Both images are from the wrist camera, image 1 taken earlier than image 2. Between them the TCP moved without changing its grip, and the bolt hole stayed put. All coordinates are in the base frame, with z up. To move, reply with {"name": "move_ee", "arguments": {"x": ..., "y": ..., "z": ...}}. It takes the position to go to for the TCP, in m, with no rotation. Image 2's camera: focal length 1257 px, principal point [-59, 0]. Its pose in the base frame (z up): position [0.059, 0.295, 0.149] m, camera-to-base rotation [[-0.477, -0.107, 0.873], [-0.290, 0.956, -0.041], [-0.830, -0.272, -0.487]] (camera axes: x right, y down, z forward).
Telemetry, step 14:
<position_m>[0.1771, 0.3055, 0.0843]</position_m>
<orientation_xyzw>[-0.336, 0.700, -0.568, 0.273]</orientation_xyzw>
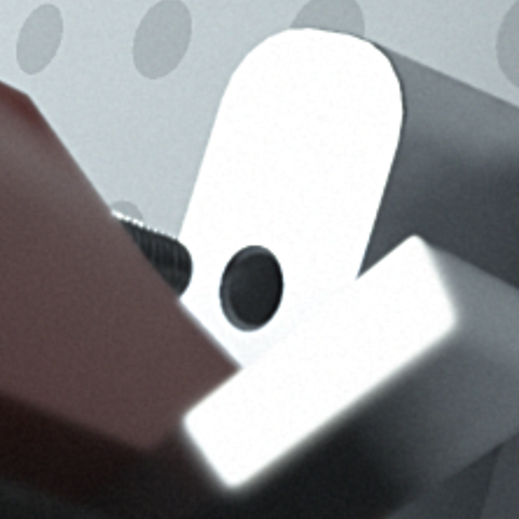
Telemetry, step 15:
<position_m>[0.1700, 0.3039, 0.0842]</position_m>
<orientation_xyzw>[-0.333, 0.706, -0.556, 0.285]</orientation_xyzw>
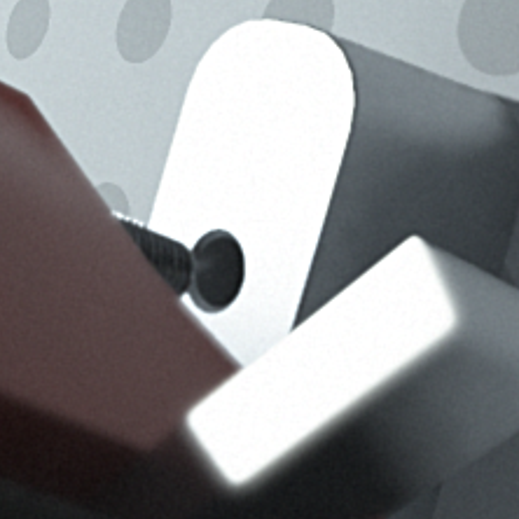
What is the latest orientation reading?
[-0.333, 0.706, -0.556, 0.285]
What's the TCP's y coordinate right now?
0.3039 m
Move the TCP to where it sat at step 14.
{"name": "move_ee", "arguments": {"x": 0.1771, "y": 0.3055, "z": 0.0843}}
